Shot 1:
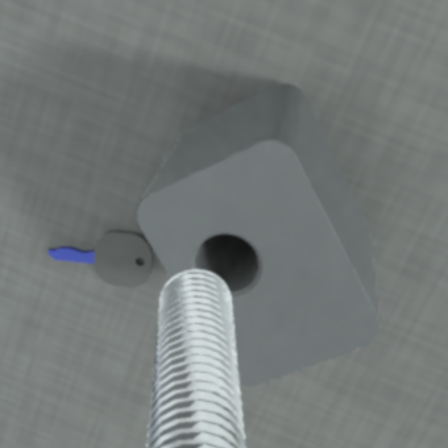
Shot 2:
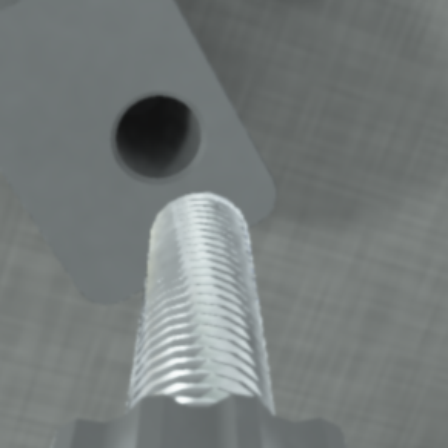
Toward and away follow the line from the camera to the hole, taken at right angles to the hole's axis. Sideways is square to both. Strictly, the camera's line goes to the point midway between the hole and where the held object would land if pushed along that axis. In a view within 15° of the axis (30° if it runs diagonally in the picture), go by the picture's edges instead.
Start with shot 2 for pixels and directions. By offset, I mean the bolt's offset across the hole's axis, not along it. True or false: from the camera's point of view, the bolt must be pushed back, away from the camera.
False

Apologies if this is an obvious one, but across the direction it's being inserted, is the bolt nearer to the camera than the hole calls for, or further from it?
further

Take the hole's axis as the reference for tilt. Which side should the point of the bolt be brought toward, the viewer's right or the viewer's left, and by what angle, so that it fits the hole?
The viewer's left, 9°

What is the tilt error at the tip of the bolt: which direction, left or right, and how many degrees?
Right, 9°

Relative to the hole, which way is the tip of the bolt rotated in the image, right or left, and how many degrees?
Right, 9 degrees
